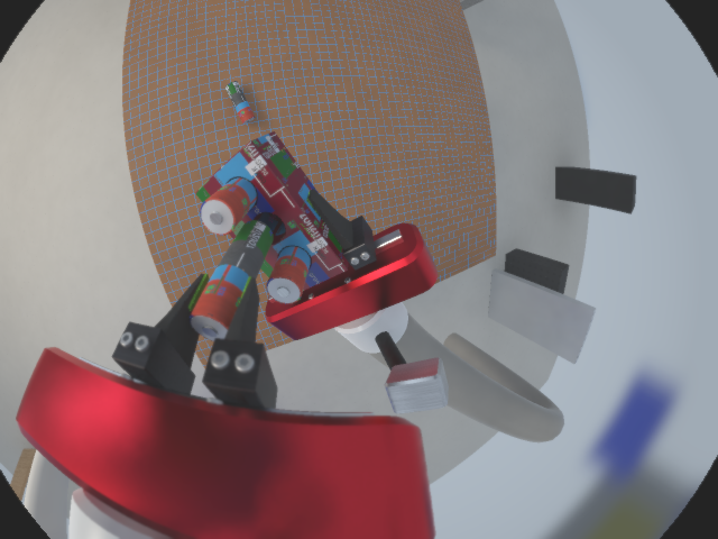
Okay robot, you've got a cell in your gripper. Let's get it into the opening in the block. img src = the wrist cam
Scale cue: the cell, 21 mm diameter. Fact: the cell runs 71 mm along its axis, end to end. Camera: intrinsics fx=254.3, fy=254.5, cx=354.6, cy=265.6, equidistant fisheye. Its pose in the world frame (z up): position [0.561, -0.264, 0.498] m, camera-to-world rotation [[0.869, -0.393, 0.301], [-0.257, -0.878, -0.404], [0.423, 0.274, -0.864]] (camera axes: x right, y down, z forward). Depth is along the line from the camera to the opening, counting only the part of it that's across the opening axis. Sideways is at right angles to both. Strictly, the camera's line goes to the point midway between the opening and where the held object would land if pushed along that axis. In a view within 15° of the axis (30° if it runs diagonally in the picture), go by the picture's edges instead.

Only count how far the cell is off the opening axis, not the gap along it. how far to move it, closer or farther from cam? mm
closer, 4.5 mm

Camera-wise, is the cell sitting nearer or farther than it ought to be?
farther

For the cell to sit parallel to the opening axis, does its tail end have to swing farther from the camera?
No

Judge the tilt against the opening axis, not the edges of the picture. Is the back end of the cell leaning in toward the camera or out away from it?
away

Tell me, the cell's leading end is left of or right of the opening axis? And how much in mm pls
Left, 3.7 mm

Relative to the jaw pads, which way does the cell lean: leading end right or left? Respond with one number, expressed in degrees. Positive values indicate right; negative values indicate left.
4

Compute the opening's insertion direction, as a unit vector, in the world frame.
[0.50, 0.19, -0.85]

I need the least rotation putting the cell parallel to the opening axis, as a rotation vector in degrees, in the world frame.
[-4, 1, -2]

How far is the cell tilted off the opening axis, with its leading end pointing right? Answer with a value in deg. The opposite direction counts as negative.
-3

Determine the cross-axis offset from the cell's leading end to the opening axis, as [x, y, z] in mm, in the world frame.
[5.1, -0.4, 2.9]

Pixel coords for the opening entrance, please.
[268, 229]

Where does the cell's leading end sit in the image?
[257, 234]

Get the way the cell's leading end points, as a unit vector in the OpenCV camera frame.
[0.02, -0.65, 0.76]

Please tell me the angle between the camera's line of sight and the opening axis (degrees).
35°

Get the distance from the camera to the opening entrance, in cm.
16.0 cm

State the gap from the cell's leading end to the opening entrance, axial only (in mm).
4.9 mm

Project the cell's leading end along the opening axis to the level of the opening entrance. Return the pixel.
[259, 230]

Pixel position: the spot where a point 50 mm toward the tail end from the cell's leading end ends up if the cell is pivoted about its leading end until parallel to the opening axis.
[223, 289]
